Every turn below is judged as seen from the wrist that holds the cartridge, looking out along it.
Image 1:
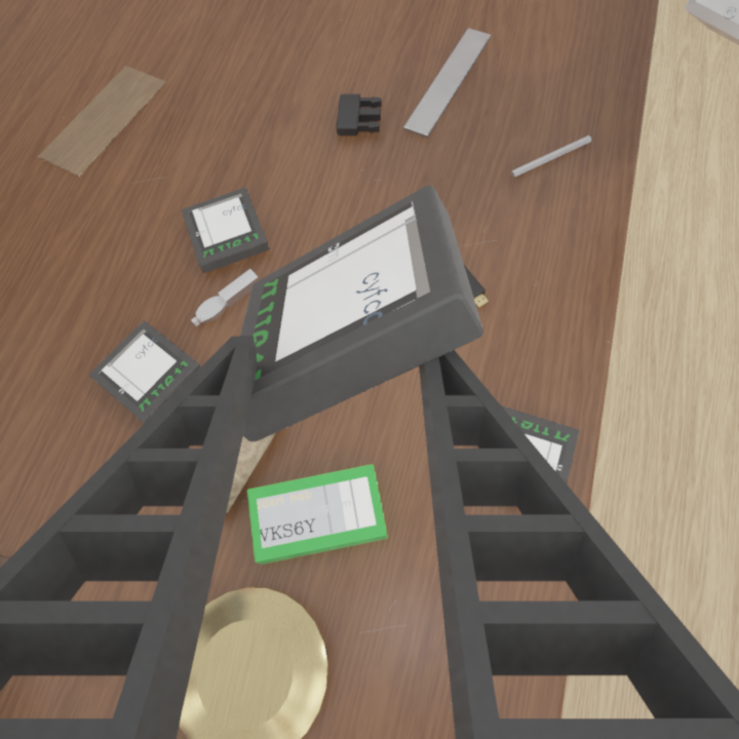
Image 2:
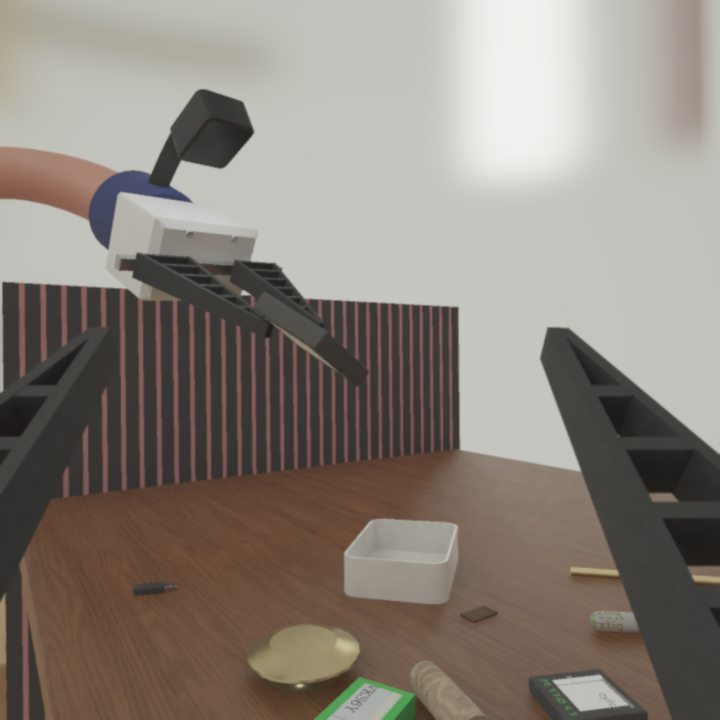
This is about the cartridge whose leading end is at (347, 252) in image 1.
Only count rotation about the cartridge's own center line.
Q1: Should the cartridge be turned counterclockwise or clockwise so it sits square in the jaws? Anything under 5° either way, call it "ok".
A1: clockwise
